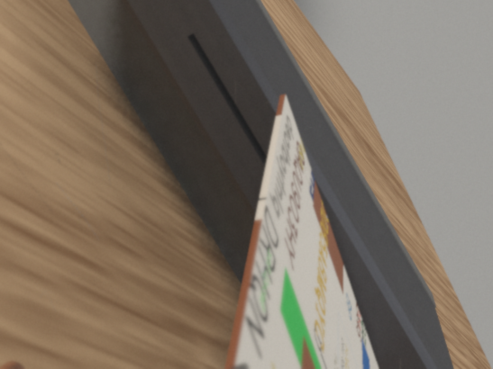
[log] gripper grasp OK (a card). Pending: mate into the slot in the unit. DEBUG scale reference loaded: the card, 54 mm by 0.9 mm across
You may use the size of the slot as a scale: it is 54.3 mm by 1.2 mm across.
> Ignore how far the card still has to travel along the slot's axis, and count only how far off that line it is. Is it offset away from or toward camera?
Away

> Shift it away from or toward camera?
Toward

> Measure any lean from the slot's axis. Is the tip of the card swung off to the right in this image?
Yes.

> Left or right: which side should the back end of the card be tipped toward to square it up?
Right

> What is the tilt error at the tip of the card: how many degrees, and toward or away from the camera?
2.0° toward the camera

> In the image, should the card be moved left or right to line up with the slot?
Left

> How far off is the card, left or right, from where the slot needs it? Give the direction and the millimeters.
9.6 mm right

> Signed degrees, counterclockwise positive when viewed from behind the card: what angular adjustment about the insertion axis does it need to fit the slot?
+11.3

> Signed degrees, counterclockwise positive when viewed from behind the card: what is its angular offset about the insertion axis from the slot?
-11.3
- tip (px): x=331, y=237
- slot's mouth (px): x=270, y=168
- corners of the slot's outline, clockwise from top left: x=190, y=41, x=196, y=38, x=347, y=291, x=340, y=293
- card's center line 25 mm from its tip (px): x=329, y=333
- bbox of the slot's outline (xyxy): [190, 38, 347, 293]
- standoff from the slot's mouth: 1.5 mm
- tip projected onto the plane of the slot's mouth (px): x=331, y=232
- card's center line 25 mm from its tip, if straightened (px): x=341, y=329
